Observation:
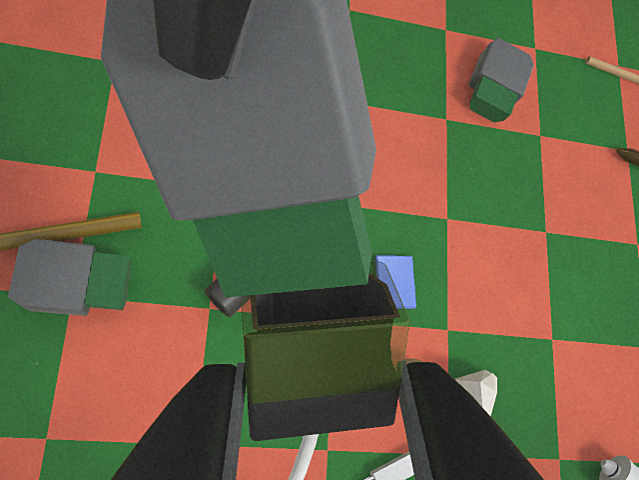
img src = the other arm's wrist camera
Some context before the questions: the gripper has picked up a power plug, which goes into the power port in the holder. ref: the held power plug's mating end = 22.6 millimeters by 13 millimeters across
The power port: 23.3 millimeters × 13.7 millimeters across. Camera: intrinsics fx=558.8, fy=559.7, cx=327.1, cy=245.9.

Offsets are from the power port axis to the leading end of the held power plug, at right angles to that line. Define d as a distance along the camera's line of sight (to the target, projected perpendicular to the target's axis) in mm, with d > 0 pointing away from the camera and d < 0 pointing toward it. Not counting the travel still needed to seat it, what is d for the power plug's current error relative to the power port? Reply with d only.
-5.6

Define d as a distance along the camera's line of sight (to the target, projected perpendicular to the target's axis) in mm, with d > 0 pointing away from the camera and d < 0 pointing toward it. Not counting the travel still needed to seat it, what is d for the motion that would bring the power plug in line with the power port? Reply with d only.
5.6

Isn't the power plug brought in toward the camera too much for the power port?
Yes

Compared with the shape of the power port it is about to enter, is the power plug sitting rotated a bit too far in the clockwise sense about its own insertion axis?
Yes

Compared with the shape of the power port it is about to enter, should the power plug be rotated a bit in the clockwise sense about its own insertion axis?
No

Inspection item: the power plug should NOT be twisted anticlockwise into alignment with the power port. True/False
False

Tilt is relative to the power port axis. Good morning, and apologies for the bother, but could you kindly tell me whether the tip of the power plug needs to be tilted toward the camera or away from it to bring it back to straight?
Away

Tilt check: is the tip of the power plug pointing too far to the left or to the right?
right

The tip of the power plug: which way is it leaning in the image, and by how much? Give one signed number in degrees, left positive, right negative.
-15°

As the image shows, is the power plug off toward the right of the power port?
No

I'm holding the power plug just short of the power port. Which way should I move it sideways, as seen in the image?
Right.

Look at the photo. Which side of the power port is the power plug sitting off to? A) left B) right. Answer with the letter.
A
